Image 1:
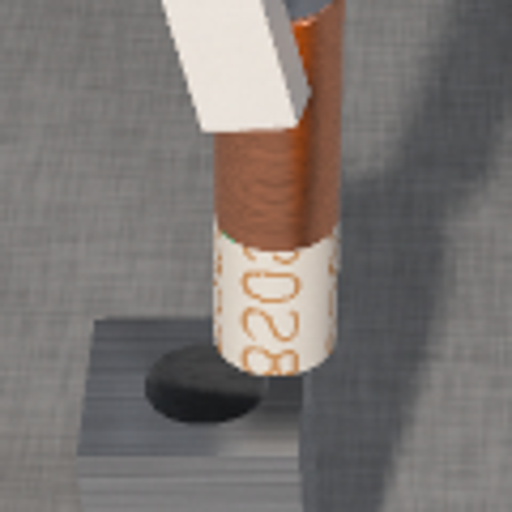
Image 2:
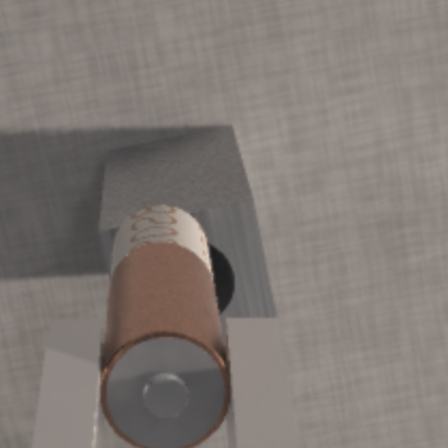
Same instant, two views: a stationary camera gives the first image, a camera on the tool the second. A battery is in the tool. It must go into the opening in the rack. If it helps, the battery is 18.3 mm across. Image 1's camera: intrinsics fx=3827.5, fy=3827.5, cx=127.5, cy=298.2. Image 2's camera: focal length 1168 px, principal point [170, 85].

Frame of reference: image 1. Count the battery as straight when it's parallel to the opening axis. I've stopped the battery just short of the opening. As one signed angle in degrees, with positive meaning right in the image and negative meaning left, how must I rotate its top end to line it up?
-3.3°
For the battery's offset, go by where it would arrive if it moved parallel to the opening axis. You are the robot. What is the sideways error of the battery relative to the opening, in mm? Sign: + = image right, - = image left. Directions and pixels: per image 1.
+10.7 mm
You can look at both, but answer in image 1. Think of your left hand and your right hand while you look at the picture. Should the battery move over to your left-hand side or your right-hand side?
It should move over to the left-hand side.
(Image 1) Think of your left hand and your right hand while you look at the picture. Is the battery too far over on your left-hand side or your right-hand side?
It's too far over on the right-hand side.
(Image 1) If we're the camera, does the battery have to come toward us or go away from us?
toward us
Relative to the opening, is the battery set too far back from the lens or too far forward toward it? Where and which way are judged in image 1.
Too far back from the lens, 2.5 mm.
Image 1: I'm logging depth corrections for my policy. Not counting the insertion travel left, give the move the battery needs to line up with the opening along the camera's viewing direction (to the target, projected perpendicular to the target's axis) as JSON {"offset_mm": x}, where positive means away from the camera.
{"offset_mm": -2.5}
